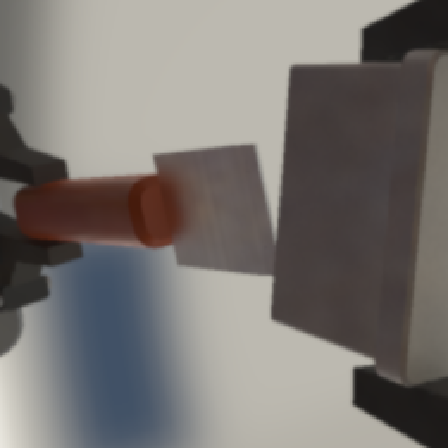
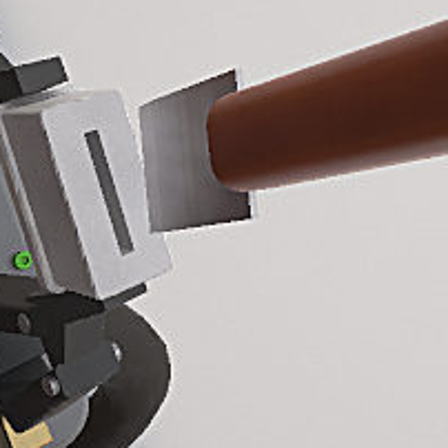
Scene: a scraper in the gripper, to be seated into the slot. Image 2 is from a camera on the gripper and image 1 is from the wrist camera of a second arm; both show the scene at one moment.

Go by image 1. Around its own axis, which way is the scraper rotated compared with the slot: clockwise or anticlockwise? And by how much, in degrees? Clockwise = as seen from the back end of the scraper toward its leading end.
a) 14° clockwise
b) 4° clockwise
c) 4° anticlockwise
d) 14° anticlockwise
a
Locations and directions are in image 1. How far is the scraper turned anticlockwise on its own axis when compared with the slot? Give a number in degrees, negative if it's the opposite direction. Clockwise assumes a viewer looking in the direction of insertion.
-14
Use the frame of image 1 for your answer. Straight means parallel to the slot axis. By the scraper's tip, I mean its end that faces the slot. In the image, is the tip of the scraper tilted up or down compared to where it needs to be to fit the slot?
up
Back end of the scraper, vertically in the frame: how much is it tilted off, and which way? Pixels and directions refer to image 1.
7°, down
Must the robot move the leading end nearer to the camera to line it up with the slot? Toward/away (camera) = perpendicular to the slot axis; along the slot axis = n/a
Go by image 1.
Yes
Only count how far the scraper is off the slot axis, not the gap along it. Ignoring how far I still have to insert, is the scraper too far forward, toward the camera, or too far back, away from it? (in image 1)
It's too far back.
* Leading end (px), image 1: [269, 210]
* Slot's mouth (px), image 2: [109, 193]
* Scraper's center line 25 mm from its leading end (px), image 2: [206, 153]
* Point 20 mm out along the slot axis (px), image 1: [247, 181]
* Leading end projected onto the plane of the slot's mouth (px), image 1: [328, 223]
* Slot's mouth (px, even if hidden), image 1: [320, 195]
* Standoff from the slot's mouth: 15.8 mm
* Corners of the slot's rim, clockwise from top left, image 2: [83, 133], [97, 129], [134, 250], [121, 256]
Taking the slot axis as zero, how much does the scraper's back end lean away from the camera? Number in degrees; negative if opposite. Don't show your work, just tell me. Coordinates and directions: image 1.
4
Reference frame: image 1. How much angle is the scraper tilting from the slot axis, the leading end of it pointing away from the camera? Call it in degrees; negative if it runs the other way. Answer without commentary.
-4
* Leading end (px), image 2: [145, 169]
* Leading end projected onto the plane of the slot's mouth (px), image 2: [113, 167]
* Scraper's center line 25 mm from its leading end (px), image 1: [199, 210]
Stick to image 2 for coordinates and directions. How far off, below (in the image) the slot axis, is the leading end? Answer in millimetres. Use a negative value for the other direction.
-5.0
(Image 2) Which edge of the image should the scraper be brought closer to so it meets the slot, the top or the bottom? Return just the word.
bottom
